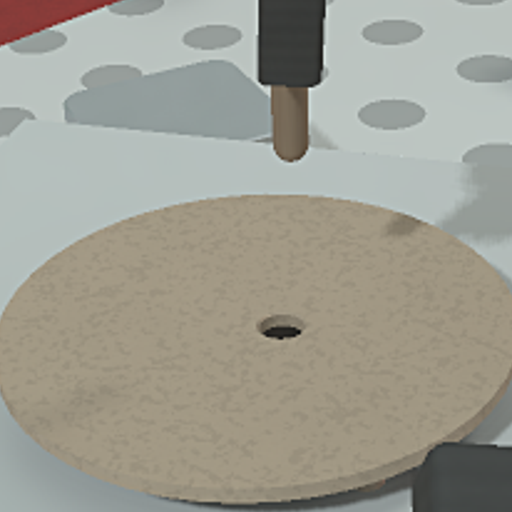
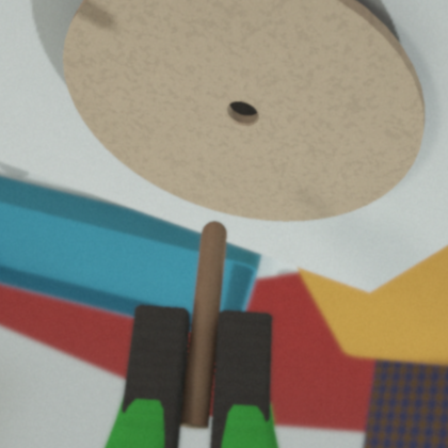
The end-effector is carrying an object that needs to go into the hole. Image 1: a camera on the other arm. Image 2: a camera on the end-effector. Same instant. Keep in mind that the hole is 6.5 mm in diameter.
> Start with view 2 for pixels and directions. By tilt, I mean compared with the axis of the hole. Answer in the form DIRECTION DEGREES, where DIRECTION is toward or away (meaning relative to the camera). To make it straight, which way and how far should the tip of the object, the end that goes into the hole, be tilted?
toward 2
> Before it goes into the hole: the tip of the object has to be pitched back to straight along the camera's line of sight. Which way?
Toward the lens
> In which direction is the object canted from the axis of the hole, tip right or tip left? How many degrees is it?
left, 8 degrees
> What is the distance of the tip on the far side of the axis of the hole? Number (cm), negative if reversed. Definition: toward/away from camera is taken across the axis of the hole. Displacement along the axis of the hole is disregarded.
-0.2
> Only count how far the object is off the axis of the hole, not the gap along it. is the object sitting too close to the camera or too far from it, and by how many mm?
too close to the camera, 2 mm
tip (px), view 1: (291, 158)
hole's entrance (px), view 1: (281, 324)
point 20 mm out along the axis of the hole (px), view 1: (276, 200)
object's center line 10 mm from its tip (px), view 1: (289, 93)
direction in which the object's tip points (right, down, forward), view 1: [0.09, 0.70, 0.70]
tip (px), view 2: (215, 222)
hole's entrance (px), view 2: (241, 113)
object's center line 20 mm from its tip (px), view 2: (204, 325)
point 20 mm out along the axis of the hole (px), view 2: (218, 196)
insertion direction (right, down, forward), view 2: [0.23, -0.91, 0.35]
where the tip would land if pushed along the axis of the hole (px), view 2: (247, 107)
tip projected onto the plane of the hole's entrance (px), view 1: (297, 328)
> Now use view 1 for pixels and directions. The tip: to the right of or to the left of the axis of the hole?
right
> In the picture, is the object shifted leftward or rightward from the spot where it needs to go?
It's shifted rightward.
